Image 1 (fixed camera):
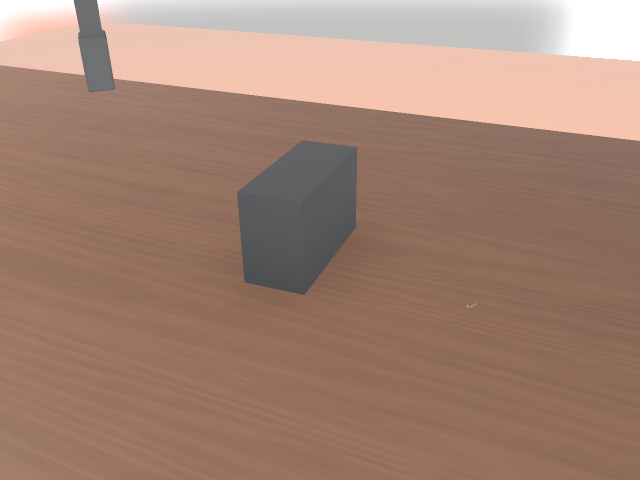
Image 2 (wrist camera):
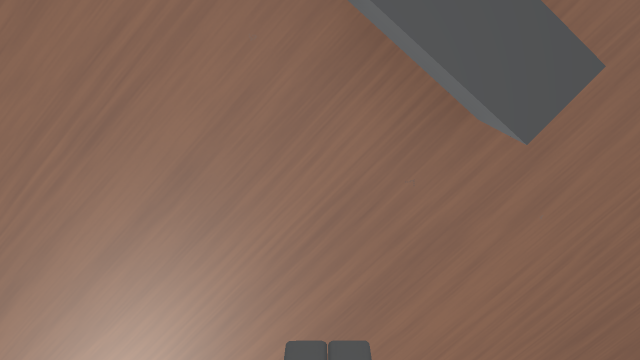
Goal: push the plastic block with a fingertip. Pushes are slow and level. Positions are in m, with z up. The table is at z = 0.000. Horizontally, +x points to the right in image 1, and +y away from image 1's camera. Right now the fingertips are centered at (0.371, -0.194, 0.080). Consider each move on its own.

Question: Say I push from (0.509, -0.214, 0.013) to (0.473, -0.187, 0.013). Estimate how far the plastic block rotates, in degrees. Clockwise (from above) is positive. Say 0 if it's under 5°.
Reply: -30

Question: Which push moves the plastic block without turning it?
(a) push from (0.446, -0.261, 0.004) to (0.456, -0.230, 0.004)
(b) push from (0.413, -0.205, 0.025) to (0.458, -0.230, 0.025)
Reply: (a)

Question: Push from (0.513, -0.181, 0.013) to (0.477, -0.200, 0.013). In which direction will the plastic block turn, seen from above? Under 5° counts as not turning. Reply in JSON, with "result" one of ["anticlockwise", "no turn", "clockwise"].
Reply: {"result": "anticlockwise"}

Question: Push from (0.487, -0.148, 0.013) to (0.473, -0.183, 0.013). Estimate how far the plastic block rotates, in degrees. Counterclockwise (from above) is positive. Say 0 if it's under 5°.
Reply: 0

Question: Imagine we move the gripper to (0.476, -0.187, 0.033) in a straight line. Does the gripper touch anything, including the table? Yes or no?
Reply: Yes

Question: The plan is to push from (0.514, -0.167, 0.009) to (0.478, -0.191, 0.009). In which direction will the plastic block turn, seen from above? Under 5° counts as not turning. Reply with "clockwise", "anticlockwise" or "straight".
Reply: anticlockwise

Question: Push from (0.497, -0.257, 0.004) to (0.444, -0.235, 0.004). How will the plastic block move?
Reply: It slides, and turns clockwise by about 40° (seen from above).

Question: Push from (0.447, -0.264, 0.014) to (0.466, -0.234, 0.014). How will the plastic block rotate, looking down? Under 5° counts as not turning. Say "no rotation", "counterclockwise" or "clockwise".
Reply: counterclockwise

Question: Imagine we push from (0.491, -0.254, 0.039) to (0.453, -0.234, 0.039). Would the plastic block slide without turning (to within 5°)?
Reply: No.

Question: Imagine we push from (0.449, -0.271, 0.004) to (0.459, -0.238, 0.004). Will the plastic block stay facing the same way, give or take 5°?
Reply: Yes

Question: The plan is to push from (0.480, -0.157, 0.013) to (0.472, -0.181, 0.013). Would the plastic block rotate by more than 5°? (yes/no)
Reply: no
